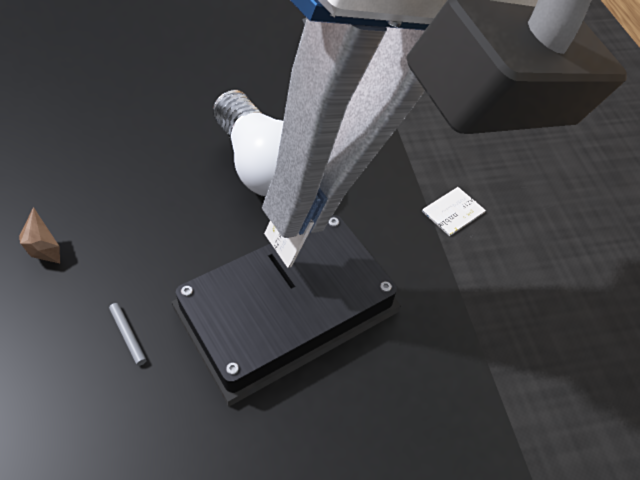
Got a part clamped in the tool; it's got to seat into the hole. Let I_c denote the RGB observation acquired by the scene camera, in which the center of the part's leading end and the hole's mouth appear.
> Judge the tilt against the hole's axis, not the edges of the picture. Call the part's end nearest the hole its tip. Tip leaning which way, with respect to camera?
Toward the camera.

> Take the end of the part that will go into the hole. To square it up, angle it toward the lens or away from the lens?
Away from the lens

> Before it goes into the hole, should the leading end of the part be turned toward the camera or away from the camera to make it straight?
away

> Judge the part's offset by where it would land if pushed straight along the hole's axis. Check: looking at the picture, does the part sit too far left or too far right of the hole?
Too far left

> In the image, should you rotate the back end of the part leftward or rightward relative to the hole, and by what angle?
Leftward, 19.0°
